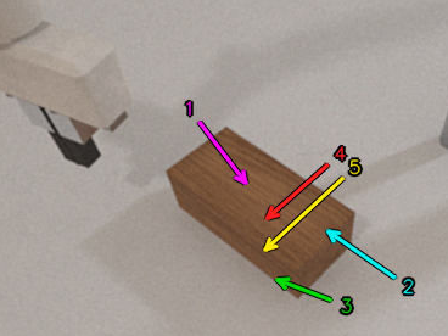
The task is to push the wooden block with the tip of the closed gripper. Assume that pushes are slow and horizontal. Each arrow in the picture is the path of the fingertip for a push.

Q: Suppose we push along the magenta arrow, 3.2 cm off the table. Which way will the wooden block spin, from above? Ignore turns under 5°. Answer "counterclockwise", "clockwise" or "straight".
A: straight
